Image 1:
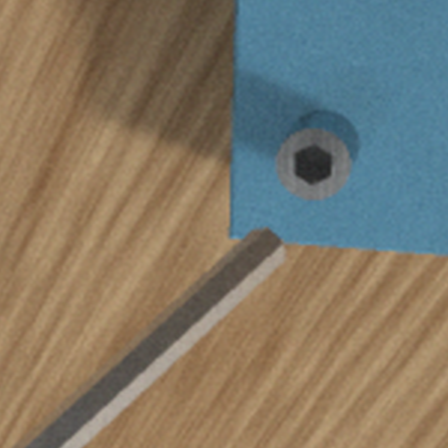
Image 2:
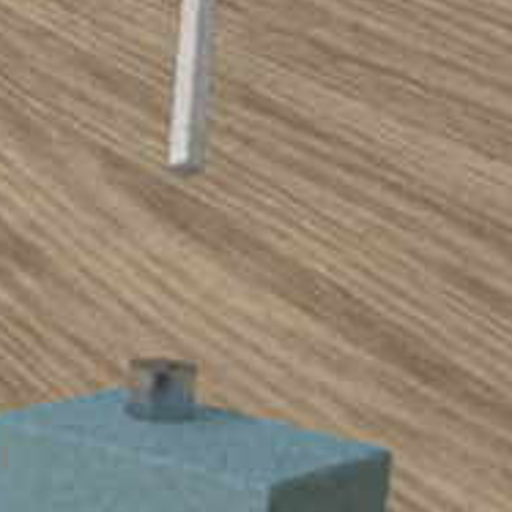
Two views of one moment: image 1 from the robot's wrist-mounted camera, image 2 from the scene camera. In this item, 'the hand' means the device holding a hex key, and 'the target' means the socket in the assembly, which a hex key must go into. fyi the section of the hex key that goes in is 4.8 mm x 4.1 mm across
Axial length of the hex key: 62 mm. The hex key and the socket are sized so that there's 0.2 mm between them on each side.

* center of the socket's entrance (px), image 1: [313, 164]
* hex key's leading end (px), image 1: [271, 242]
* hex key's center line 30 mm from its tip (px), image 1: [78, 419]
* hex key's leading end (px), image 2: [186, 171]
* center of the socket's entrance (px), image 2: [164, 365]
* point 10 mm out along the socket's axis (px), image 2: [171, 289]
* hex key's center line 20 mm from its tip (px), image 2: [197, 33]
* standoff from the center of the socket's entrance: 25.3 mm
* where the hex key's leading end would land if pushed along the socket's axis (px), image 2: [168, 366]
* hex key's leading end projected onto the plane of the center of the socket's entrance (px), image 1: [313, 159]
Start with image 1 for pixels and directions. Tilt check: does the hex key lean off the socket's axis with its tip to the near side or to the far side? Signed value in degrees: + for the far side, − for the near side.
-30.0
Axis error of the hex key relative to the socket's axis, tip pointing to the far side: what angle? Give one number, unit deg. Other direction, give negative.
-30.0
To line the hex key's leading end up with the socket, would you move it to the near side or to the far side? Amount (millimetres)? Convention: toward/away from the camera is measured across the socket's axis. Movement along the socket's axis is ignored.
far side, 0.6 mm
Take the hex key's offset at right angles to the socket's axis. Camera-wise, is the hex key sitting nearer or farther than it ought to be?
nearer
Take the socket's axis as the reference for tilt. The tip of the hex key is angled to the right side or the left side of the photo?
It is angled to the right side.
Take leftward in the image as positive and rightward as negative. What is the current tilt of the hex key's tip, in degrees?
-18.0°
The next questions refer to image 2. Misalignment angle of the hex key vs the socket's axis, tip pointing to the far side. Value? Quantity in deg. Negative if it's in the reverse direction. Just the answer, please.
-34.5
